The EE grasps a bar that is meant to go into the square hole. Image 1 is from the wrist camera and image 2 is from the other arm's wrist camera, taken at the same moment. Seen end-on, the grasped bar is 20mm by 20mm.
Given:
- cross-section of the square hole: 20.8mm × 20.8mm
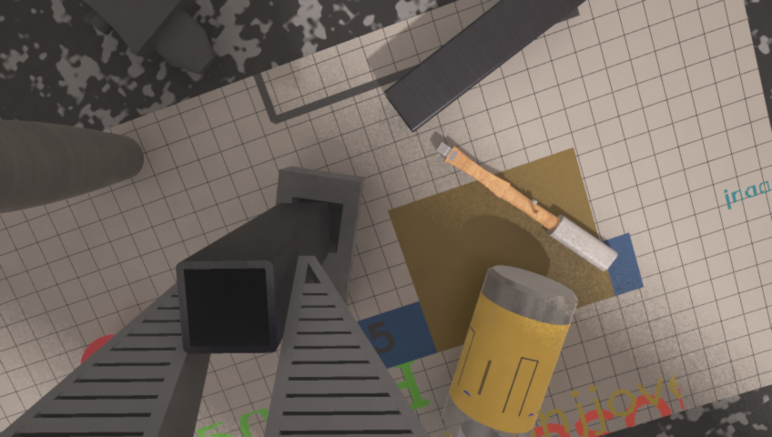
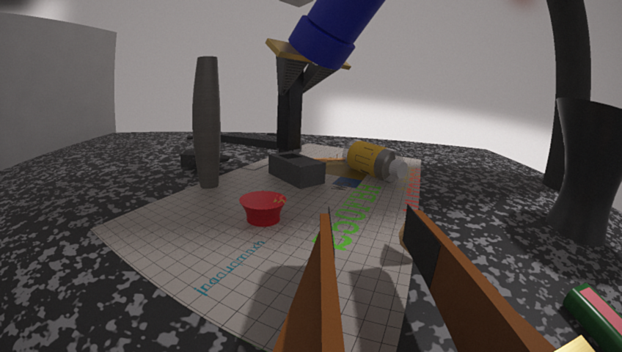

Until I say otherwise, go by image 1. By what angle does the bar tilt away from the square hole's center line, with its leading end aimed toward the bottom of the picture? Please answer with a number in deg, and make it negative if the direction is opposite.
0
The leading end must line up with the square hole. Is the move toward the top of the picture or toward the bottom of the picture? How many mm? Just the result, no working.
1 mm down
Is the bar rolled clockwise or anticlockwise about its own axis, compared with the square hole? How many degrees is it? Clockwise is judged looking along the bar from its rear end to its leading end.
9° anticlockwise
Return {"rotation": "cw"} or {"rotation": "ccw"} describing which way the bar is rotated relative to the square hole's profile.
{"rotation": "ccw"}
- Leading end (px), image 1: (303, 228)
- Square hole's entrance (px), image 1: (314, 225)
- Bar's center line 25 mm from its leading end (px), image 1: (290, 242)
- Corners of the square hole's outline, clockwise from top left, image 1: (292, 196), (343, 204), (336, 253), (286, 246)
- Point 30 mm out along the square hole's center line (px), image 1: (301, 241)
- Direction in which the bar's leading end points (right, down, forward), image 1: [0.01, -0.17, 0.99]
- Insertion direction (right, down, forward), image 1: [0.01, -0.17, 0.99]
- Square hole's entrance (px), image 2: (290, 156)
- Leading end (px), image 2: (288, 148)
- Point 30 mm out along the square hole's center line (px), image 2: (291, 129)
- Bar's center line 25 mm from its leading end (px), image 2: (289, 126)
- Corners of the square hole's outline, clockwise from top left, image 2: (277, 155), (292, 153), (303, 156), (287, 159)
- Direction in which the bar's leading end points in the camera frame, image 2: [-0.05, 0.96, 0.29]
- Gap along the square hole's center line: 9 mm
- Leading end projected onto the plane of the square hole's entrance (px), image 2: (288, 156)
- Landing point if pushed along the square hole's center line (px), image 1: (307, 224)
